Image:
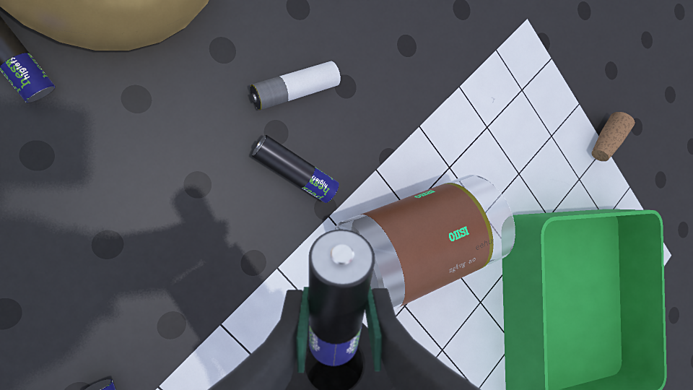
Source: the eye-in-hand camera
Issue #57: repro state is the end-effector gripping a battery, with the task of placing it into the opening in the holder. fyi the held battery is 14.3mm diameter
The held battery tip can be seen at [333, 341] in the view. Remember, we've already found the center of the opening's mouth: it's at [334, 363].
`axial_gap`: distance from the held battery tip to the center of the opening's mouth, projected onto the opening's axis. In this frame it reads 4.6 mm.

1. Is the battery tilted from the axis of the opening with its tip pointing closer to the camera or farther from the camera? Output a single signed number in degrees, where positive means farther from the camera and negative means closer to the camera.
1
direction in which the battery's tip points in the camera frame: [-0.06, 0.60, 0.80]
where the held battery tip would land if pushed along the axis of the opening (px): [334, 347]
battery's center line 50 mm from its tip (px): [342, 256]

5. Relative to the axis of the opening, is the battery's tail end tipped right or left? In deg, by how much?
right, 4°

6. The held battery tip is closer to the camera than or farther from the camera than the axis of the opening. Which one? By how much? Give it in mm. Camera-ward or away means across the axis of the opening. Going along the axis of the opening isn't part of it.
farther, 5 mm

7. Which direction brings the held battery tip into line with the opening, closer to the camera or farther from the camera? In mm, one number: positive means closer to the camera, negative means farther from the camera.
5
